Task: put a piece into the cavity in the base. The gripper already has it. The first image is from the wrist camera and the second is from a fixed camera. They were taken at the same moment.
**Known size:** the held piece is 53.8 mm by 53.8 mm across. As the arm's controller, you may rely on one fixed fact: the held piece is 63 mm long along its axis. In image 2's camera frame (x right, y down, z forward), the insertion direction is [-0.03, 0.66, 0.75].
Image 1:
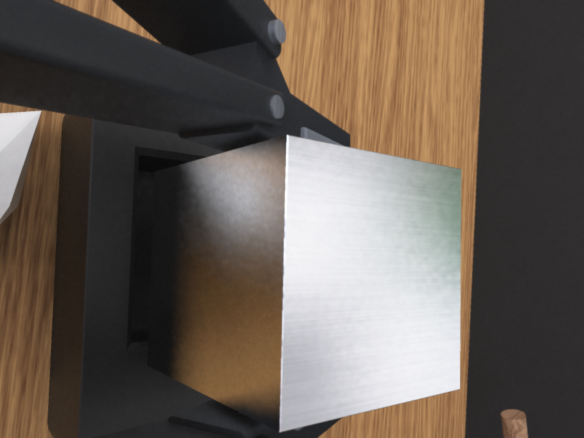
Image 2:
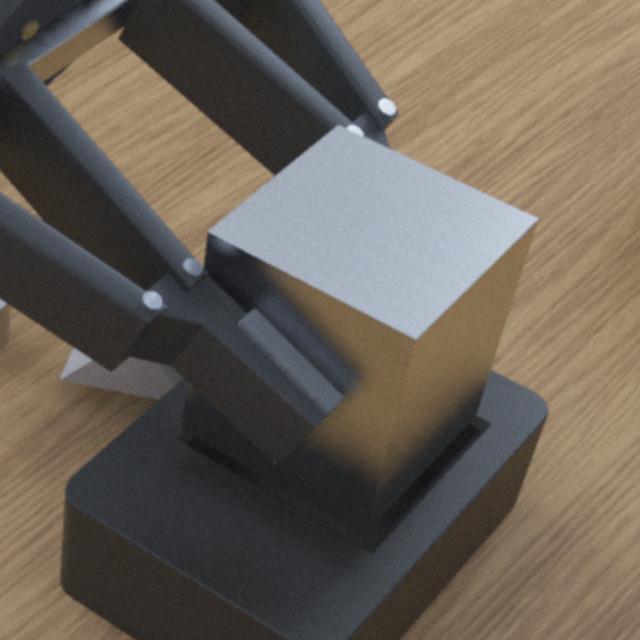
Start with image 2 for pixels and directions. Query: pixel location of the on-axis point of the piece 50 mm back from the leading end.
(364,268)
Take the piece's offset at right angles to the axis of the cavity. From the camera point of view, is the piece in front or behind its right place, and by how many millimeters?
In front, 5.1 mm
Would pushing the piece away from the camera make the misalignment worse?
No
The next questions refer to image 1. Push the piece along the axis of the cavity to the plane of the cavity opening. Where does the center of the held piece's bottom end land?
(221,266)
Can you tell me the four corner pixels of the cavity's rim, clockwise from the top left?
(141,153), (291,174), (287,329), (133,343)
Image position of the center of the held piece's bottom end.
(234,267)
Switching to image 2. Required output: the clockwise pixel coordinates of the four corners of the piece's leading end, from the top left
(181,429), (300,321), (476,415), (364,535)
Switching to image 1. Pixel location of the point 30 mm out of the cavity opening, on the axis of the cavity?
(274,251)
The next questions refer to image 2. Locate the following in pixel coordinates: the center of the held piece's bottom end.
(330,422)
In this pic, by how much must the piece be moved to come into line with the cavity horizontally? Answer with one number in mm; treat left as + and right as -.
-1.8 mm
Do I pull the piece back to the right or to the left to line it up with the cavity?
right
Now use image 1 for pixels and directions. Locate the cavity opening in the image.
(221,249)
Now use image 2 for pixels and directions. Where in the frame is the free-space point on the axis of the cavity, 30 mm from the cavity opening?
(355,345)
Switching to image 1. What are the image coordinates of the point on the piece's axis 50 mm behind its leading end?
(344,276)
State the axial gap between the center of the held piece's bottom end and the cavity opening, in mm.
7.7 mm
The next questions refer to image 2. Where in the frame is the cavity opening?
(335,431)
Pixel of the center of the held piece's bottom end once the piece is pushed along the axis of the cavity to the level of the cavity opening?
(325,443)
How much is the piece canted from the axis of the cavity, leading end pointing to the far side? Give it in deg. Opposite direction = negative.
0.0
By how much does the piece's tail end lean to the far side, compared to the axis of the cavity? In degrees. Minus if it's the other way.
0.0
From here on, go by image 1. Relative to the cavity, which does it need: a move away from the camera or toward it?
toward
